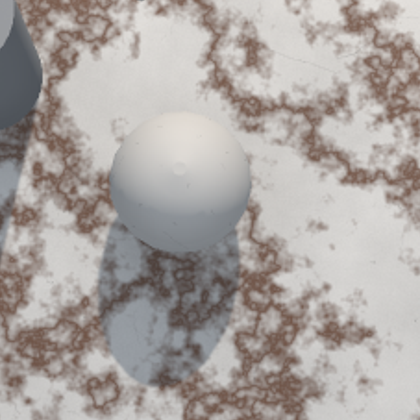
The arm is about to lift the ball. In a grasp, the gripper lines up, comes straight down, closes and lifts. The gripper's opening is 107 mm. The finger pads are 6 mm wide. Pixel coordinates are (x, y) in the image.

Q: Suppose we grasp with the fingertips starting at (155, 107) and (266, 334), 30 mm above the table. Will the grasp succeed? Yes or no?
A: Yes
